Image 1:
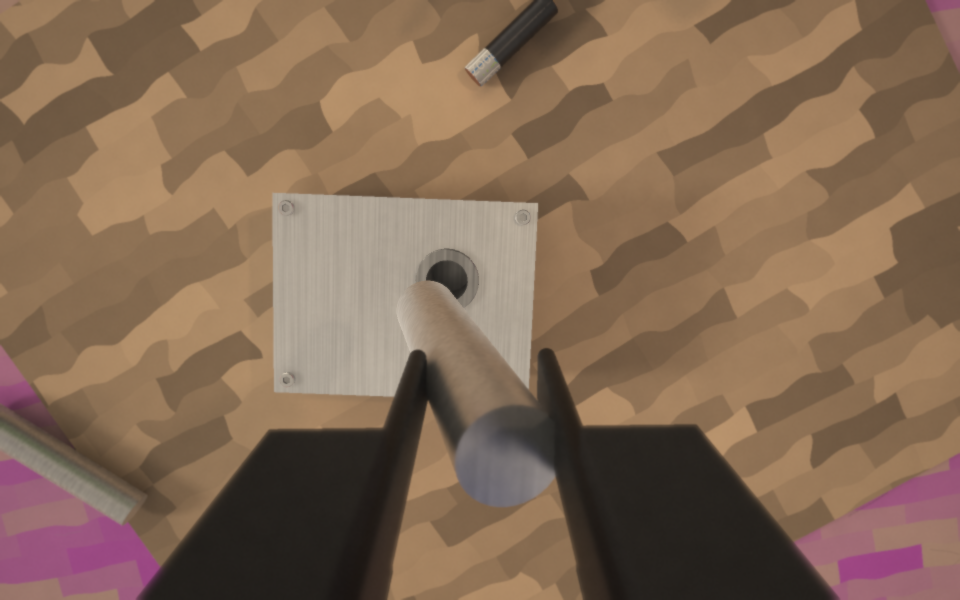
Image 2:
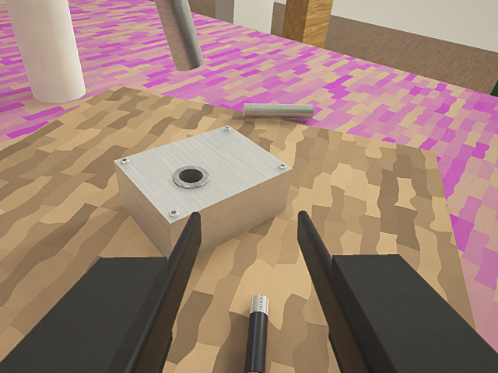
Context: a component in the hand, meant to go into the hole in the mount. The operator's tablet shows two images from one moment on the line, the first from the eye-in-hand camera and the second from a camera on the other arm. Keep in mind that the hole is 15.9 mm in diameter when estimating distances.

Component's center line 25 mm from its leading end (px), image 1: [443, 338]
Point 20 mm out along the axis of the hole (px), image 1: [443, 286]
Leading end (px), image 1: [426, 309]
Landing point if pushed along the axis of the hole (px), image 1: [443, 281]
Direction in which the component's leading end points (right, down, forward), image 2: [0.17, 0.74, 0.65]
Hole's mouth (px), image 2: [191, 175]

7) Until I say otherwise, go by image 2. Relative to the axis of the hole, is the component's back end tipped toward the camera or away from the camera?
Toward

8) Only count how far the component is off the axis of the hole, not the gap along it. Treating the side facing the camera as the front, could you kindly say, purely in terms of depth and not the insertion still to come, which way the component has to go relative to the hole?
Toward the front

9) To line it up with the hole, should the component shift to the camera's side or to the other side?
the camera's side
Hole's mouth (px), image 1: [446, 281]
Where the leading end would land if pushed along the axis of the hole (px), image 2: [192, 174]
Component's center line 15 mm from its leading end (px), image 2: [181, 36]
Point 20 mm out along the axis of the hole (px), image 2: [190, 150]
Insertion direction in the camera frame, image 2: [-0.08, 0.79, 0.61]

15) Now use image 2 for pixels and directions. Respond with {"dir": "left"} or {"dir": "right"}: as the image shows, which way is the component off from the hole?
{"dir": "right"}
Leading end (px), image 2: [189, 64]
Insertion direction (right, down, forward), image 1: [0.00, -0.14, 0.99]

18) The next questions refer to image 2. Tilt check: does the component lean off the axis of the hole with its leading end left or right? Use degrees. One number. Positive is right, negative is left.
14.8

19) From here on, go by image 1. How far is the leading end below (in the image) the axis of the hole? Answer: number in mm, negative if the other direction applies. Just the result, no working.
0

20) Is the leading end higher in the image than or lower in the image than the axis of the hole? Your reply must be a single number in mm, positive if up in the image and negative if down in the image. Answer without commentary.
0
